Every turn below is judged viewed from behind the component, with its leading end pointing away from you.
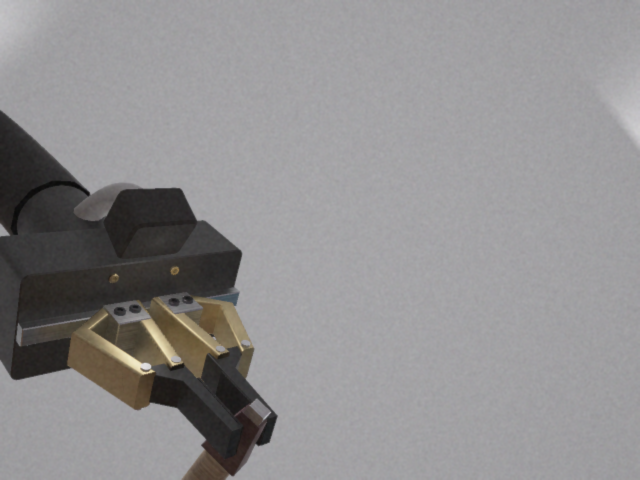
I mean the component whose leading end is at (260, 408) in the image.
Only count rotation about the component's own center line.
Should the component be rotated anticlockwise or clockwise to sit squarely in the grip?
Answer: anticlockwise
